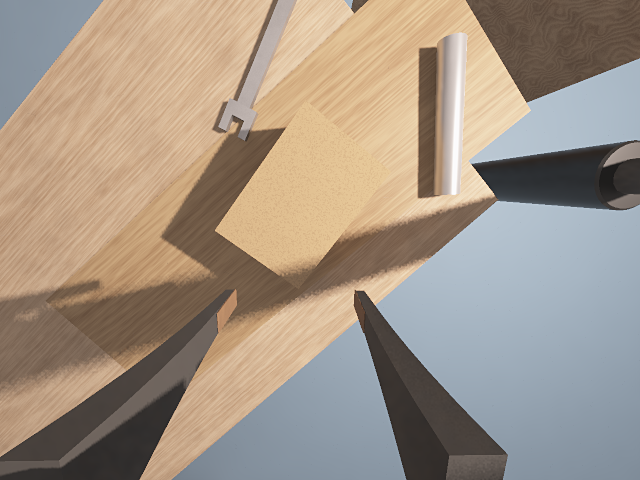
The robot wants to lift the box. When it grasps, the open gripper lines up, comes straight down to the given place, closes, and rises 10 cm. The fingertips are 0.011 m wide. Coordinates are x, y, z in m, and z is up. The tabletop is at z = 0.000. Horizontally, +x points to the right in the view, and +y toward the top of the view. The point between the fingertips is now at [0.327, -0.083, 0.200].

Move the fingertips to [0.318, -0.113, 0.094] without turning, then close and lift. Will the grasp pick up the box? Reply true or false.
false
